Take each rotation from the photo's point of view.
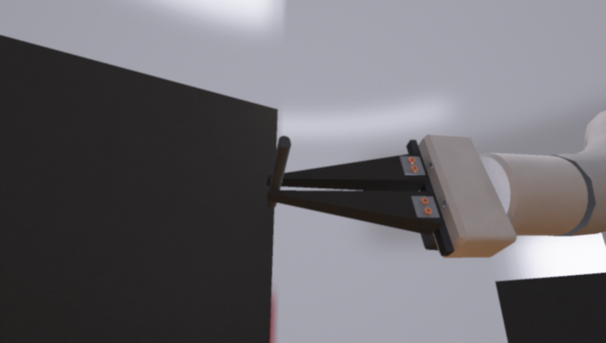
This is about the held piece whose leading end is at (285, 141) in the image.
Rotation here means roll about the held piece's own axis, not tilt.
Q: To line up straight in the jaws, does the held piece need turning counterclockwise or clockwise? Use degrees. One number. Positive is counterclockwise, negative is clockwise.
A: -5.4
